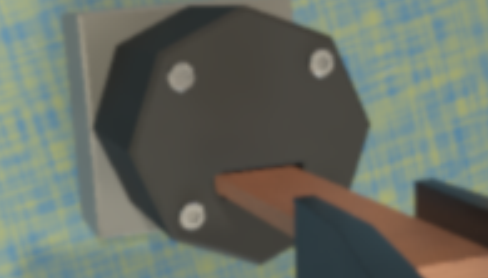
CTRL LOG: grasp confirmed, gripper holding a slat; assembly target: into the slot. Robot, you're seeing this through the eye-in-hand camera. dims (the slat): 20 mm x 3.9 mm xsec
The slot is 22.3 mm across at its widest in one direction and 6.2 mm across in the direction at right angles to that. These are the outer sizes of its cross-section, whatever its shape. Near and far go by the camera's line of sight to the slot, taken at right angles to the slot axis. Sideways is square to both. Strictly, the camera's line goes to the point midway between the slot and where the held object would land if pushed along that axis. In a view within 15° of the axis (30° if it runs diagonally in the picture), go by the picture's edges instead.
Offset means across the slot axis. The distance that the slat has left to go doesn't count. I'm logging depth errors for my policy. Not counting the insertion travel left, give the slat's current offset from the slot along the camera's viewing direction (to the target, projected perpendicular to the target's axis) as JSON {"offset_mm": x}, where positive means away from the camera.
{"offset_mm": -6.6}
